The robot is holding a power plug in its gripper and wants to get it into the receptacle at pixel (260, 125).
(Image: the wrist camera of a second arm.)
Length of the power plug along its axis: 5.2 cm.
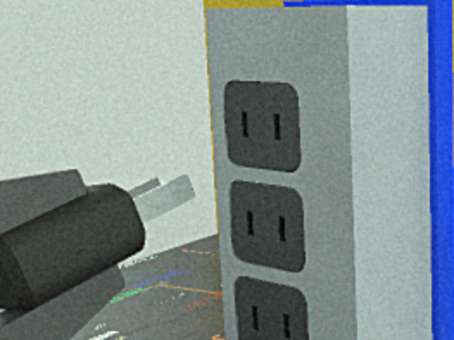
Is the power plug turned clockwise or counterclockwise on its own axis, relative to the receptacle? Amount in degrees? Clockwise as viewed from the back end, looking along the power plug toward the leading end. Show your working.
Across its leading end, its midline runs from (171, 175) to (180, 198)
Matched to the receptacle, that would run from (172, 175) to (178, 197)
So it's rolled about 9° counterclockwise
=> counterclockwise, 9 degrees

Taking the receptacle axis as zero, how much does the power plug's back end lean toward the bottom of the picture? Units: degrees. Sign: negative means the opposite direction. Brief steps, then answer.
Leading end at (175, 186)
30 mm back along its center line: (74, 236)
If it were straight, that would be at (67, 206)
The difference has a component of 31.1 px toward the bottom of the picture
At about 4.35 px/mm, that's 31.1 / 4.35 = 7.1 mm
Its back end leans asin(7.1 / 30) = 14° that way, so its leading end points toward the top of the picture
=> 14

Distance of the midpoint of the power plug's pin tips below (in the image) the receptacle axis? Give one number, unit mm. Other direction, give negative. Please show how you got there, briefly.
Leading end at (175, 186), receptacle at (260, 125)
Gap along the axis ≈ 26.0 mm
Pushed straight in, it lands at (252, 172)
Its miss has a component of 45.0 px toward the bottom of the picture
Scale that way ≈ 3.67 px/mm
Offset = 45.0 / 3.67 = 12.3 mm
=> 12.3

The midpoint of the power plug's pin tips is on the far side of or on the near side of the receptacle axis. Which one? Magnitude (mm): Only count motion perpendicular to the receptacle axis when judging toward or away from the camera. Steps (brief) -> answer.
Leading end at (175, 186), receptacle at (260, 125)
Gap along the axis ≈ 26.0 mm
Pushed straight in, it lands at (252, 172)
Its miss has a component of 15.7 px to the far side
Scale that way ≈ 2.47 px/mm
Offset = 15.7 / 2.47 = 6.4 mm
=> far side, 6.4 mm

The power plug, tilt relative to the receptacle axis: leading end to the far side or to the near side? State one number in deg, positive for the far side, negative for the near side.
-2

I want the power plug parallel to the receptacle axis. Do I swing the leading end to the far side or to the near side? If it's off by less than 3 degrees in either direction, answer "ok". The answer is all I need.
ok

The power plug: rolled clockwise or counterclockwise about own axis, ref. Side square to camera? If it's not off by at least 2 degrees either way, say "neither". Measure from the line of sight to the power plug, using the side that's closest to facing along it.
clockwise

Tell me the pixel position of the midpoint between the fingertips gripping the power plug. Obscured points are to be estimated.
(95, 227)

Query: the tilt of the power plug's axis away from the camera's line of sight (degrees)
57 degrees

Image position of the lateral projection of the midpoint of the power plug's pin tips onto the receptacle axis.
(182, 136)

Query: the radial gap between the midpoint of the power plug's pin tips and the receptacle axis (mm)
13.8 mm
